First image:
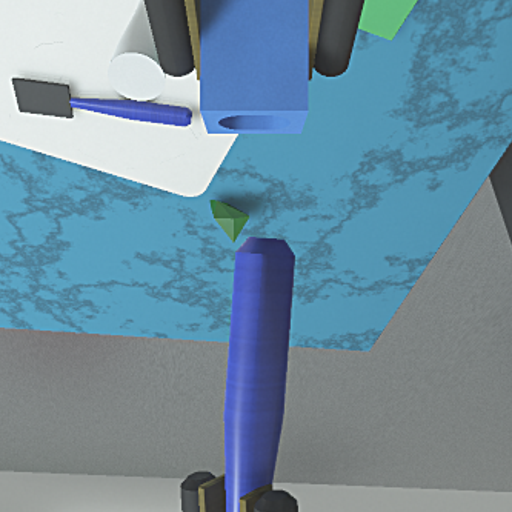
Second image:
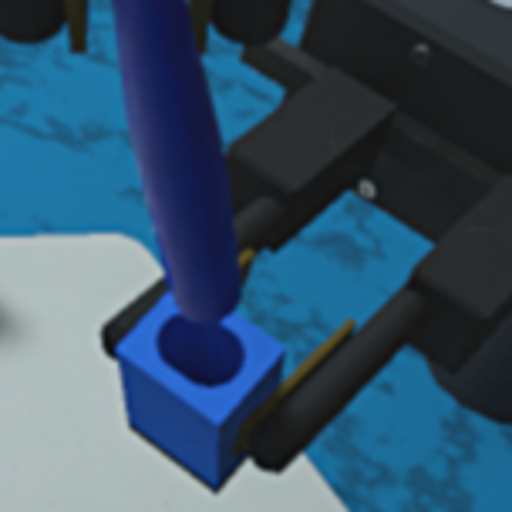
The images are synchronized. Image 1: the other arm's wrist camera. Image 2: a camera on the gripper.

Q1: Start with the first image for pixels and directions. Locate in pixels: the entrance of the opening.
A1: [254, 123]
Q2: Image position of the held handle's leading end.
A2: [266, 238]
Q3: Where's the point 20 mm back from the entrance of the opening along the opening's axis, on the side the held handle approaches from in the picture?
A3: [254, 202]
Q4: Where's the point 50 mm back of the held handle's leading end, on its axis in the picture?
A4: [252, 434]
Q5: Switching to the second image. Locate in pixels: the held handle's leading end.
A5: [205, 293]
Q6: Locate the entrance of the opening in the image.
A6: [200, 348]
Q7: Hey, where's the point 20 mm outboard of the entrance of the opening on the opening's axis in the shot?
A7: [200, 298]
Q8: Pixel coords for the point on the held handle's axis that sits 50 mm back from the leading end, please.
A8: [169, 104]
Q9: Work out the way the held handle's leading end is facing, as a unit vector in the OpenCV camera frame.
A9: [0.14, 0.37, 0.92]
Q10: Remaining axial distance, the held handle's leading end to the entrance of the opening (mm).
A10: 28.7 mm
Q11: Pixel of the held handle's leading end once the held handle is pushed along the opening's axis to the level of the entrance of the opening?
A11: [205, 366]
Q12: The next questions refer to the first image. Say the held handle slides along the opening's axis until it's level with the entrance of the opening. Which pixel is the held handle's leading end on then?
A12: [266, 125]
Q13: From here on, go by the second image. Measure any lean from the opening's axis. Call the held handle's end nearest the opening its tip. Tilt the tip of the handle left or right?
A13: Left
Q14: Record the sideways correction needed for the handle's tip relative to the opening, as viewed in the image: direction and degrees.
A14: Left, 5°
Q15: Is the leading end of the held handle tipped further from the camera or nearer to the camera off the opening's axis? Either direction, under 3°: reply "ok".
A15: ok
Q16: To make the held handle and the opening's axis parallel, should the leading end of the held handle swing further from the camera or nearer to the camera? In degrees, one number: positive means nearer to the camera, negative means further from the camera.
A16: 0
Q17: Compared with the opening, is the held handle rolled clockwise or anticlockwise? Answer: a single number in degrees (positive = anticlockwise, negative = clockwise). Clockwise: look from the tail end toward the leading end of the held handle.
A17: -31
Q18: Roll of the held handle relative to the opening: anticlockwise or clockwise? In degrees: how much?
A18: clockwise, 31°
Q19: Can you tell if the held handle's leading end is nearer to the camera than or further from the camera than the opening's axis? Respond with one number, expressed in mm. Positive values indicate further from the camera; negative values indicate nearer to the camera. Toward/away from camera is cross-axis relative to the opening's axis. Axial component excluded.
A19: -3.8
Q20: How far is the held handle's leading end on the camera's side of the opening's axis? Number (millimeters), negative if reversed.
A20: +3.8
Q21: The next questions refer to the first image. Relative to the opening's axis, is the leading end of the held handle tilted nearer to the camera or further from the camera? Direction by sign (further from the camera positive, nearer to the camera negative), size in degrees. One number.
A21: -3
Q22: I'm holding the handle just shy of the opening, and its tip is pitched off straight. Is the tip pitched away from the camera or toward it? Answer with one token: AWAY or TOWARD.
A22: TOWARD
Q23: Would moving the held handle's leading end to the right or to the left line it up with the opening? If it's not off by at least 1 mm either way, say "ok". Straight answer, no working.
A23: left
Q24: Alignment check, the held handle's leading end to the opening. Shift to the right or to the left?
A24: left
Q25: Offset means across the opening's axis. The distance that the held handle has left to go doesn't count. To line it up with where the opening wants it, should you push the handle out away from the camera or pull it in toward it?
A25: Pull in
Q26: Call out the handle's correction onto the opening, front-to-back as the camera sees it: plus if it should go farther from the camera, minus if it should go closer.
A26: -2.4 mm
